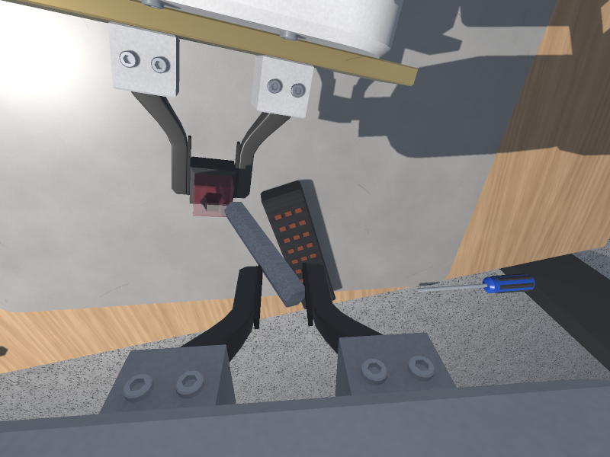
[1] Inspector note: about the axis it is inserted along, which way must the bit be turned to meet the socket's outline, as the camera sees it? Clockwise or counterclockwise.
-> counterclockwise
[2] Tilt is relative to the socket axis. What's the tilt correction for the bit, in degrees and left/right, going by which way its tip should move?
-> 18° right
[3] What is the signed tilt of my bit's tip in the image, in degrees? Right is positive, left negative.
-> -18°
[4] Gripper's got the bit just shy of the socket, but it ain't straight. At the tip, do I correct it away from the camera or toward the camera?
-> Away
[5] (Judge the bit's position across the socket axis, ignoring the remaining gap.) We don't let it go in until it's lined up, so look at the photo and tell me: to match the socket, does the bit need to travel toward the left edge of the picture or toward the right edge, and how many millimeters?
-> Toward the left edge, 6.6 mm
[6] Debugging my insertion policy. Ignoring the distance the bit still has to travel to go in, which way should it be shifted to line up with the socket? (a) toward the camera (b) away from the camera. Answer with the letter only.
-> a
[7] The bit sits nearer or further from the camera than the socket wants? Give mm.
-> Further, 1.6 mm.
